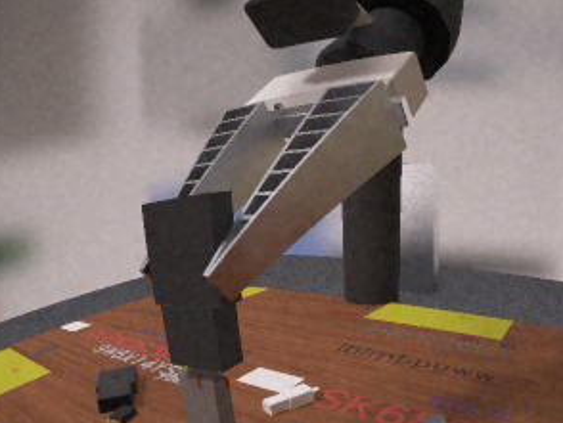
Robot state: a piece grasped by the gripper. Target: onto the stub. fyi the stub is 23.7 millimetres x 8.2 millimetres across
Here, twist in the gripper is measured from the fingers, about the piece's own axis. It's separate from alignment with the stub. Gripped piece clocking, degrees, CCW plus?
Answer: +8°
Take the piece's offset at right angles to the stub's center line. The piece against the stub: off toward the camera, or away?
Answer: toward the camera
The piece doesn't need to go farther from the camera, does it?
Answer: Yes, it does.
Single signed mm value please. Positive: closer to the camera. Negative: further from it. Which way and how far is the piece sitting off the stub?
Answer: 4.0
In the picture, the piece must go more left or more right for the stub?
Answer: More left
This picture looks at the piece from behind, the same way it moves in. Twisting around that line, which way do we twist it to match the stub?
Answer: Clockwise.
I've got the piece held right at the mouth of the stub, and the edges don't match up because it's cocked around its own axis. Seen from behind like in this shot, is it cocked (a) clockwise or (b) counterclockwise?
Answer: b
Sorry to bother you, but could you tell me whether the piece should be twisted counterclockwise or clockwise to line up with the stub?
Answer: Clockwise
